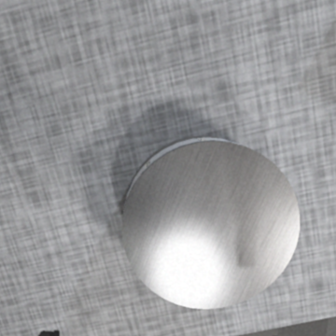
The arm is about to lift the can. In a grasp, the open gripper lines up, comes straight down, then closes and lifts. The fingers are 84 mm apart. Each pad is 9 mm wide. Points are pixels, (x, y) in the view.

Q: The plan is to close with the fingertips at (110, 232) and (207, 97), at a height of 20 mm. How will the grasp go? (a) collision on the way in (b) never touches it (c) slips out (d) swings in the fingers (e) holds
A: c
